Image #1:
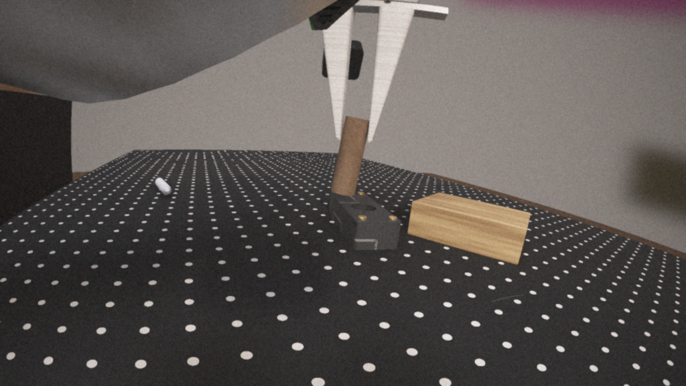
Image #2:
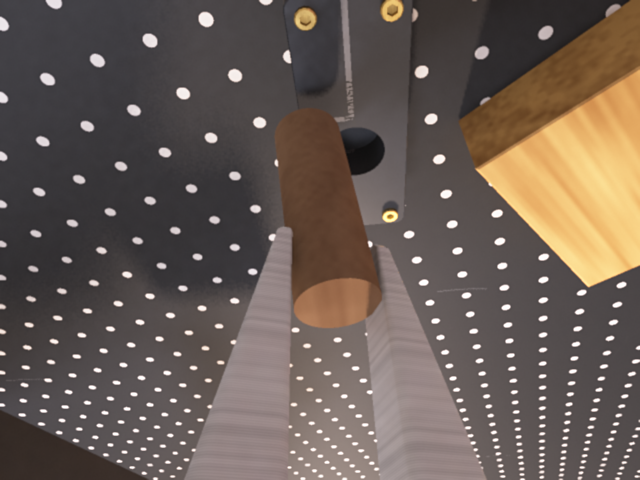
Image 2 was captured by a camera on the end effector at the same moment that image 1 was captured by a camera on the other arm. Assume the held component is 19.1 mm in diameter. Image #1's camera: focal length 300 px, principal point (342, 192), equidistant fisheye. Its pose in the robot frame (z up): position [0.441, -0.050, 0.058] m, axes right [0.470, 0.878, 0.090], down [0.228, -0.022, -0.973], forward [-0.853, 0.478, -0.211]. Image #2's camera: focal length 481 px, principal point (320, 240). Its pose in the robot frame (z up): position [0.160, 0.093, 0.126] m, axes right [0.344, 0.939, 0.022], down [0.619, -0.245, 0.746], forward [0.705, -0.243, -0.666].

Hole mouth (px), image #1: (363, 207)
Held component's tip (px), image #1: (342, 192)
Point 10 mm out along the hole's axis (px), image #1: (365, 194)
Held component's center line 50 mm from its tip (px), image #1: (355, 129)
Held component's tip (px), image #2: (307, 136)
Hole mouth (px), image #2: (354, 152)
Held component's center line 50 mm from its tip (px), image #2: (332, 272)
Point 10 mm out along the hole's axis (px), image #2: (357, 172)
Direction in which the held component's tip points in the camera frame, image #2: [-0.13, -0.76, 0.64]
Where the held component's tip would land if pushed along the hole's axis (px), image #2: (307, 120)
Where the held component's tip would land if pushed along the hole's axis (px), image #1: (341, 202)
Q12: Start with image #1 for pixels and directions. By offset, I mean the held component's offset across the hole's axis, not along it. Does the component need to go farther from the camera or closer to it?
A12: Closer to the camera, by 9 mm.
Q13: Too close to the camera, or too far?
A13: Too far.
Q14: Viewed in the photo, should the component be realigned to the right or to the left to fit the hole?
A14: Right
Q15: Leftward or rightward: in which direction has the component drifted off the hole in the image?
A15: Leftward
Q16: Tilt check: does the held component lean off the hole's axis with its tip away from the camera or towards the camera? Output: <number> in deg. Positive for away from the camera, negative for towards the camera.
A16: 0
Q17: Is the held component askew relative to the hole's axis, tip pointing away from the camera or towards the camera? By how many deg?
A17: 0 degrees
